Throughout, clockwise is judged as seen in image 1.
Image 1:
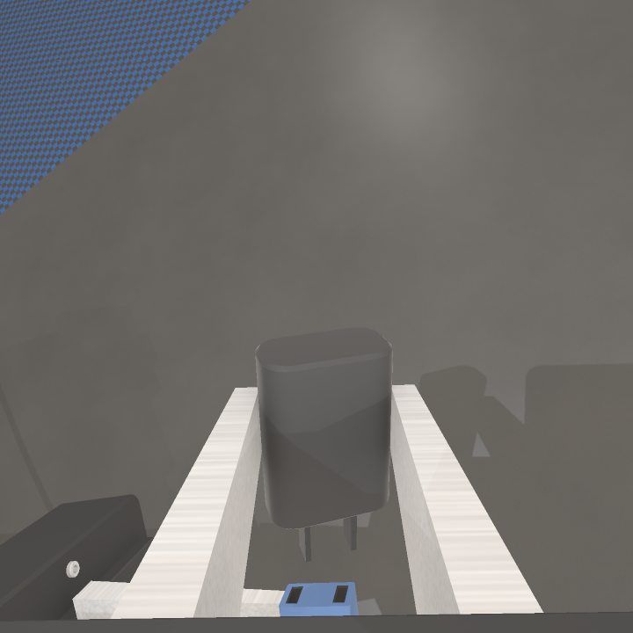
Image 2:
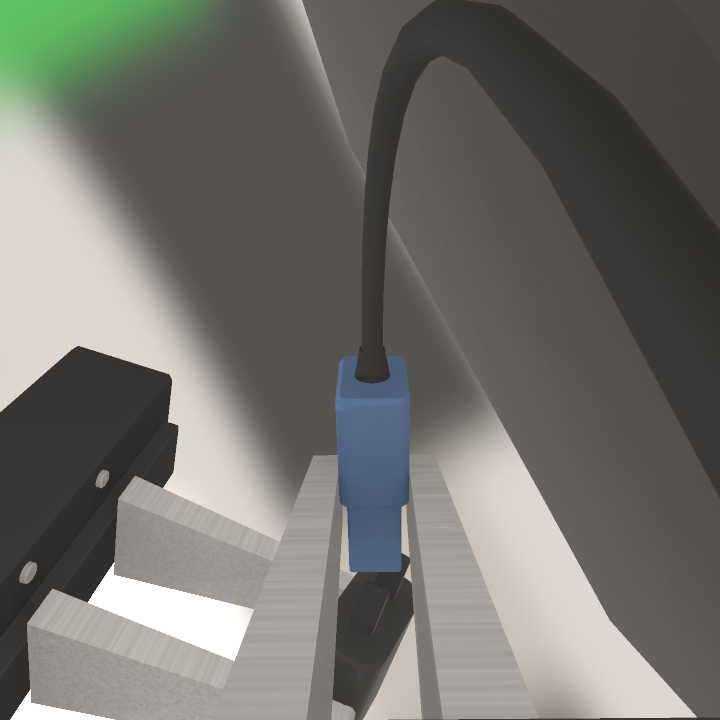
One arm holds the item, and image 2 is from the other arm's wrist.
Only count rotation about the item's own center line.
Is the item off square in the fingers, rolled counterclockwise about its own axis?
yes
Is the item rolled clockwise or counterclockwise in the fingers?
counterclockwise
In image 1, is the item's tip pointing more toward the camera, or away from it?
away
